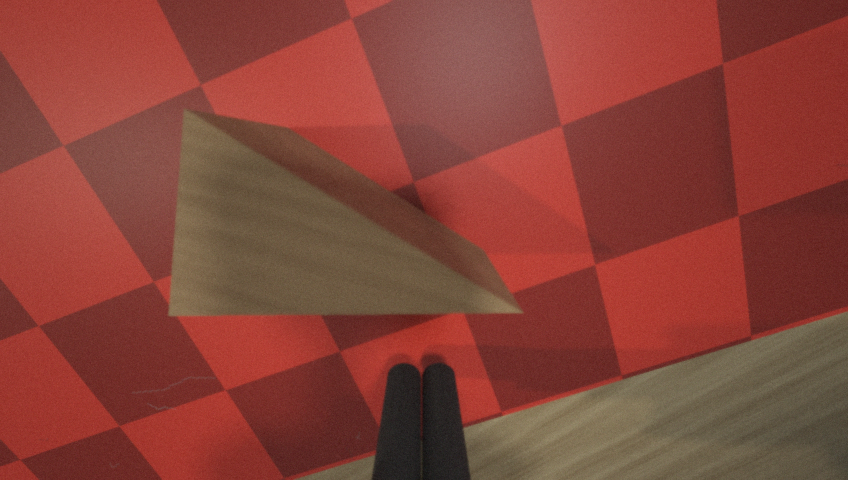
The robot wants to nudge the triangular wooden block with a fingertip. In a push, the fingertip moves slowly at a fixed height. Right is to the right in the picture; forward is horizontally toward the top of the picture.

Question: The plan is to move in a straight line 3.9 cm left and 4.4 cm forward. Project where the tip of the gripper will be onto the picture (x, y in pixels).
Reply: [276, 242]

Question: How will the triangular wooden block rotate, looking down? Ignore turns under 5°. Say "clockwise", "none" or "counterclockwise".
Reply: clockwise

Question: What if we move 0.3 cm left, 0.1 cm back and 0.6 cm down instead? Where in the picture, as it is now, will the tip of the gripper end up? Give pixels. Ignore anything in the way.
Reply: [413, 367]
